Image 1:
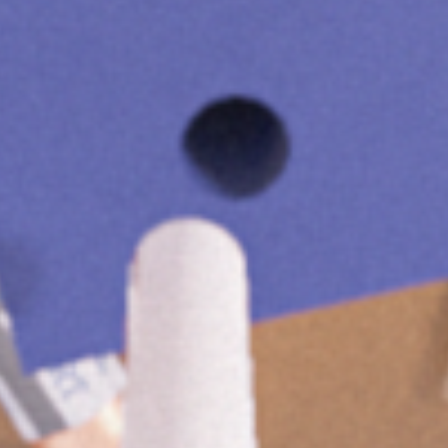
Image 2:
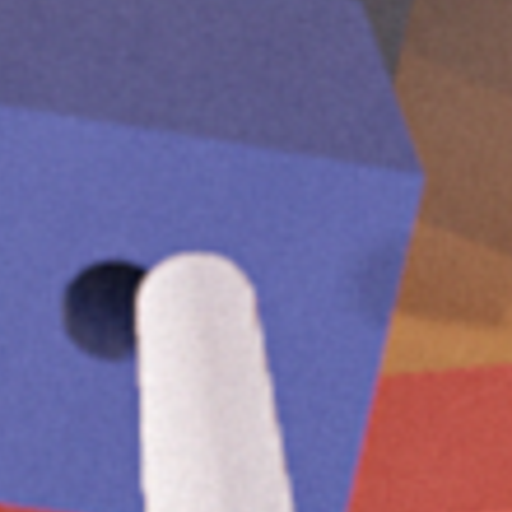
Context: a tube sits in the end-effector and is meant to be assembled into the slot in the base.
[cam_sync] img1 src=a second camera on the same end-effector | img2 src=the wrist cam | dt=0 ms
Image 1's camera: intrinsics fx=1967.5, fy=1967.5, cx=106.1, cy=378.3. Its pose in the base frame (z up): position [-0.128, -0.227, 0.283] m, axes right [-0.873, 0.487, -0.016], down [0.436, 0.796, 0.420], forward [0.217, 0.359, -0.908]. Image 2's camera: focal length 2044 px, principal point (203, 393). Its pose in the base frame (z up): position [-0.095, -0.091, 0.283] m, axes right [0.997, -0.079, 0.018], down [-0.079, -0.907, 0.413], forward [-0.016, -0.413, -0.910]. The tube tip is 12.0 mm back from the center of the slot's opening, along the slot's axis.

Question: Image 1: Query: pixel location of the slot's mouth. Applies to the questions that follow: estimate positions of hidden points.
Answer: (235, 148)
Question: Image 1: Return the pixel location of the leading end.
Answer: (187, 268)
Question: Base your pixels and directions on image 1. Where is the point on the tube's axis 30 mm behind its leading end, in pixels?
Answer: (185, 405)
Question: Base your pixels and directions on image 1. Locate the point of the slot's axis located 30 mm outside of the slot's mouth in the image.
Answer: (250, 256)
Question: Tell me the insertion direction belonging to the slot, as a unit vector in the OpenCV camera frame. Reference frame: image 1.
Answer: [0.02, -0.42, 0.91]
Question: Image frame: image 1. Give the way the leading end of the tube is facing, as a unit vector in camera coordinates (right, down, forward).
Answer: [0.04, -0.43, 0.90]
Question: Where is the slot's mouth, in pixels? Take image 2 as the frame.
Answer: (115, 311)
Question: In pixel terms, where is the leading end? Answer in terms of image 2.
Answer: (196, 304)
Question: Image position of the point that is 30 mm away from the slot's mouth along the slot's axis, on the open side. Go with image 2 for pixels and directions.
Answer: (107, 440)
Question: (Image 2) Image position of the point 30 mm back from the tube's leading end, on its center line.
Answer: (211, 442)
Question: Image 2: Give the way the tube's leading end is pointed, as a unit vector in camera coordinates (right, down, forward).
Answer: [-0.05, -0.41, 0.91]
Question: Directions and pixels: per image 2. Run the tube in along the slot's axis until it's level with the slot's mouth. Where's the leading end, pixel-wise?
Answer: (194, 259)
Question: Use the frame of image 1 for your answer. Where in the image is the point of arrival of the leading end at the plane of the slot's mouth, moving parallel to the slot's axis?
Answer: (185, 225)
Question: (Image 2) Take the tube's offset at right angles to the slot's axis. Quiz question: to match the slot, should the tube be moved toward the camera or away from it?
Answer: Away from it
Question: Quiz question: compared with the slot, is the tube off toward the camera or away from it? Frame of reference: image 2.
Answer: Toward it
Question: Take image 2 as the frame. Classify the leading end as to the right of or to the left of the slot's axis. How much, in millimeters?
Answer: right, 8 mm
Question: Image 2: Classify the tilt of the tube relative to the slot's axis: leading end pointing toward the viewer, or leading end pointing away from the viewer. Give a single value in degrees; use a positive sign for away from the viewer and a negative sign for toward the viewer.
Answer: 0.0
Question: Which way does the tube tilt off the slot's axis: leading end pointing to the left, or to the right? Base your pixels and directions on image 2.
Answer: left
